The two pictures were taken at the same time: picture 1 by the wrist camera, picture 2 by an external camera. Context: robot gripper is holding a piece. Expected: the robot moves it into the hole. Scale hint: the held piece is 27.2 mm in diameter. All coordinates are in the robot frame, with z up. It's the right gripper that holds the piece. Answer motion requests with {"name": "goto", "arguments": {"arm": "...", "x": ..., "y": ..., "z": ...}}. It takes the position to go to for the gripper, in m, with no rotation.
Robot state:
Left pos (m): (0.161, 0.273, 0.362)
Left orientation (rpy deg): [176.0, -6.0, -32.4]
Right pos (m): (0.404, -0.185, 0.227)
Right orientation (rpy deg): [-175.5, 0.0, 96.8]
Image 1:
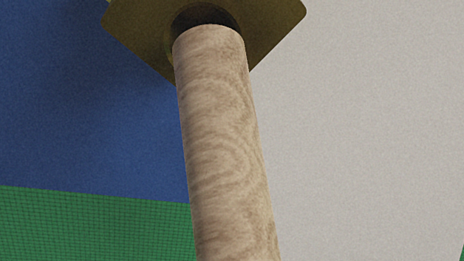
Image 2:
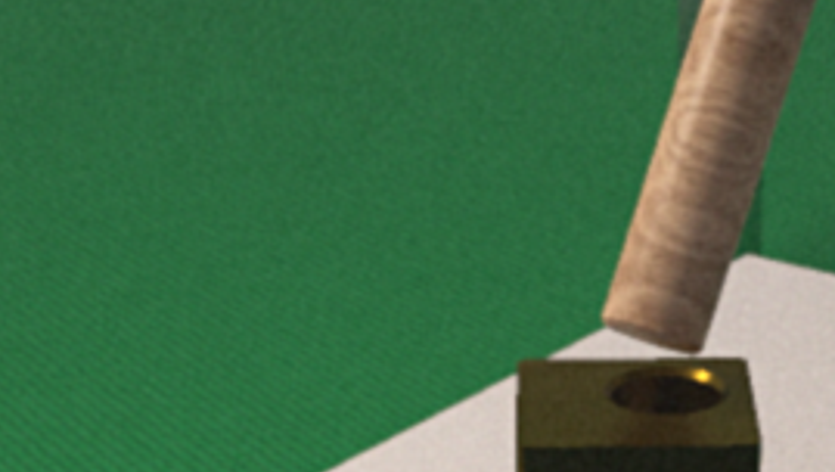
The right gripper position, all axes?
(0.404, -0.185, 0.227)

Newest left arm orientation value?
[176.0, -6.0, -32.4]

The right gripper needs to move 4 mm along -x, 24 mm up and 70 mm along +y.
{"name": "goto", "arguments": {"arm": "right", "x": 0.400, "y": -0.115, "z": 0.251}}
